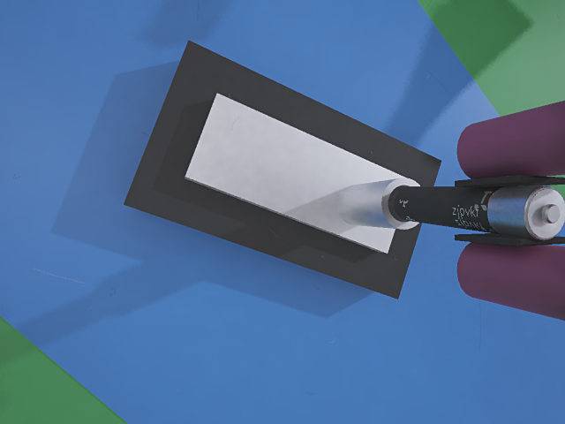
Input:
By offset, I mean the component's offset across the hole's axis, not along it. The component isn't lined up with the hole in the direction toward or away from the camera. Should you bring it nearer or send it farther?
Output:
Nearer
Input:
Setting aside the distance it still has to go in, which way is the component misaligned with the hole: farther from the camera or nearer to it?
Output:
Farther
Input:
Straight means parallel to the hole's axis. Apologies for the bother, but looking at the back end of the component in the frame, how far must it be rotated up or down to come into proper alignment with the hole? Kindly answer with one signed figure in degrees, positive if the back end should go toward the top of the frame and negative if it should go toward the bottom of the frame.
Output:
+4°
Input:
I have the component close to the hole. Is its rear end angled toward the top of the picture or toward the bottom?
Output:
Bottom
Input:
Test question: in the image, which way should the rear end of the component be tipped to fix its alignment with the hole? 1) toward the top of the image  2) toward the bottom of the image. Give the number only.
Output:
1
